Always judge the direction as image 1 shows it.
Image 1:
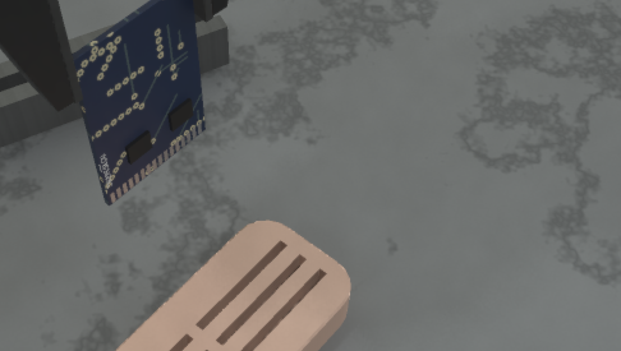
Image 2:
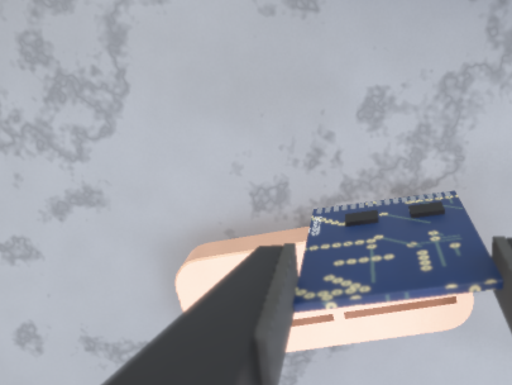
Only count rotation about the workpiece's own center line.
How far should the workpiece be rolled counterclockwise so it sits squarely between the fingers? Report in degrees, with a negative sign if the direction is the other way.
-5
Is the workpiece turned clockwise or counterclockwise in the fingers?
counterclockwise
